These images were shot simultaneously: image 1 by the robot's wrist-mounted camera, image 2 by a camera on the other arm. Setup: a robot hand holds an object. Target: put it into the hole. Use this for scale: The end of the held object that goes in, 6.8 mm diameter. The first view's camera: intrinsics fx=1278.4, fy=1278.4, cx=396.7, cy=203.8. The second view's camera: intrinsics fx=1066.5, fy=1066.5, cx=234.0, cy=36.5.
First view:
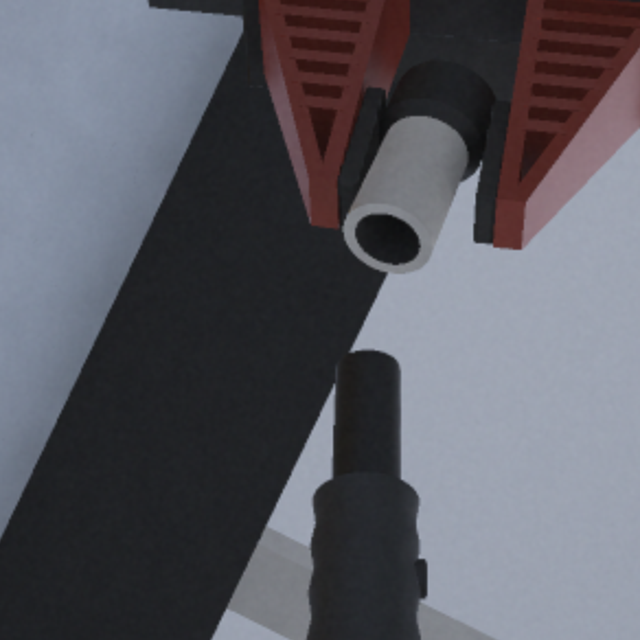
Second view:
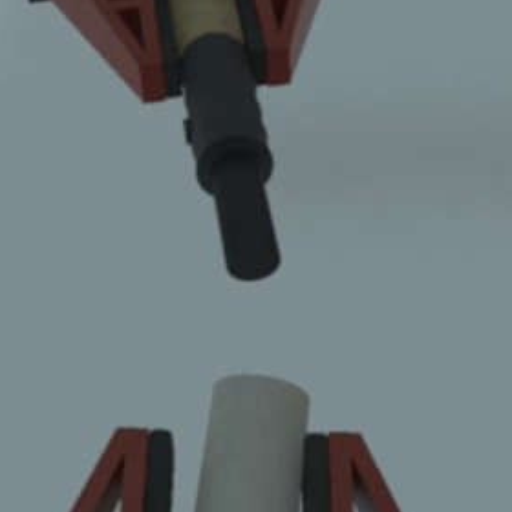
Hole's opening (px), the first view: (387, 239)
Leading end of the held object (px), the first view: (368, 366)
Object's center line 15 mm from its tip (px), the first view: (366, 497)
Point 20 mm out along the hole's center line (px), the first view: (331, 367)
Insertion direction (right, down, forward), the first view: [0.28, -0.64, 0.72]
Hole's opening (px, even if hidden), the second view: (261, 394)
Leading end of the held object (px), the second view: (254, 265)
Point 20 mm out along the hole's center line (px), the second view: (281, 232)
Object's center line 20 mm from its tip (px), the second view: (229, 144)
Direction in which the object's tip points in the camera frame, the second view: [0.15, 0.66, -0.74]
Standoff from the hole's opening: 16.6 mm
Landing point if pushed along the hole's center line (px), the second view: (235, 399)
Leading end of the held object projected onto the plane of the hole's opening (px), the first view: (411, 260)
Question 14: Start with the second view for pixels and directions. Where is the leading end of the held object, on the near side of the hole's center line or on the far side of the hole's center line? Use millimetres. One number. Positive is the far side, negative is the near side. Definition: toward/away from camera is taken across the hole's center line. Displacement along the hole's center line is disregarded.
2.7
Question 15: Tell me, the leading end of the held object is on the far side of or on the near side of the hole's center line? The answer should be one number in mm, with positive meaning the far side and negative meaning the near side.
2.7
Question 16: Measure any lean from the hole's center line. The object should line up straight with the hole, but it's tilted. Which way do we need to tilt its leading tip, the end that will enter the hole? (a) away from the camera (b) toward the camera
a
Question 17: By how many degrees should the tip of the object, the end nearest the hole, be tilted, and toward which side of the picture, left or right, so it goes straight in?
16° to the left
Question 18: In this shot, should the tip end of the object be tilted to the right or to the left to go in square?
It should be tilted to the left.
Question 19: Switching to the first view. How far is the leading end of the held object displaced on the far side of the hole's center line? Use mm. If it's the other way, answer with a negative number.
1.7
